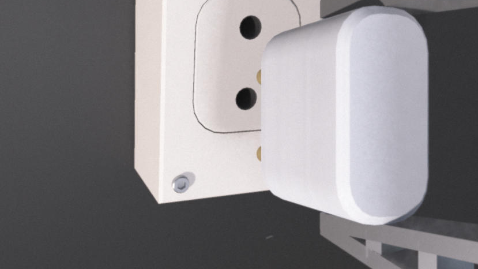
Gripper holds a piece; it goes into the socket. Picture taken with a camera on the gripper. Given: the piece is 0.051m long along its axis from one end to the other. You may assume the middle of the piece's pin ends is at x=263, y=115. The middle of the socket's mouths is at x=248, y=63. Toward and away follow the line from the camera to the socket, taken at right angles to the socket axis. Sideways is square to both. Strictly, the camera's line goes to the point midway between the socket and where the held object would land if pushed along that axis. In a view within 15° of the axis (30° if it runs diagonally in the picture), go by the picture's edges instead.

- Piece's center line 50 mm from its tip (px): x=385, y=115
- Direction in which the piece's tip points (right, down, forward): [-0.36, 0.00, 0.93]
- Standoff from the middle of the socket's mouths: 12 mm
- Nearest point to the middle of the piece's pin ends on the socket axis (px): x=268, y=73
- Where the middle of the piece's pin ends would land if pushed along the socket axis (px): x=244, y=103

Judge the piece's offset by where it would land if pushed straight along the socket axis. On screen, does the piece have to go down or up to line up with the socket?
Up

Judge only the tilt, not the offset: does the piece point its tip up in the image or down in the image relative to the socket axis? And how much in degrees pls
Down, 13.1°

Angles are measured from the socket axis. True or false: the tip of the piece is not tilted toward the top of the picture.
True

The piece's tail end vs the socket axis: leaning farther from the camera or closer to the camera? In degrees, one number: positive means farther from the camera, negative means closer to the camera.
-9.2

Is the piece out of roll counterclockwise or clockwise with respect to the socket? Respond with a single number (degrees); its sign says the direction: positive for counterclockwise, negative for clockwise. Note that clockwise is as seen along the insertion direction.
-3.2

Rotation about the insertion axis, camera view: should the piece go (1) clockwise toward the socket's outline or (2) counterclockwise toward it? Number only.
2

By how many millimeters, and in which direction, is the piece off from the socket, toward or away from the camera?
5 mm away from the camera

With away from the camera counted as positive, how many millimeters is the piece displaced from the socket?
5 mm
